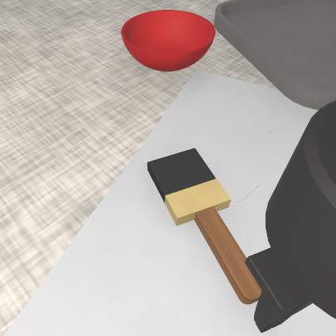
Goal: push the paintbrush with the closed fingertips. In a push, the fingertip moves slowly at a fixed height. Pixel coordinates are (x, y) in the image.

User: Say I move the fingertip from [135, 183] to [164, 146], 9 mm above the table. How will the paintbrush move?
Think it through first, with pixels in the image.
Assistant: In the image, it goes mostly up.
The center of mass is at [198, 204].
The push's line passes left of the center of mass.
Pushing up, left of the center of mass, turns it clockwise.
Answer: It slides, and turns clockwise by about 15° (seen from above).
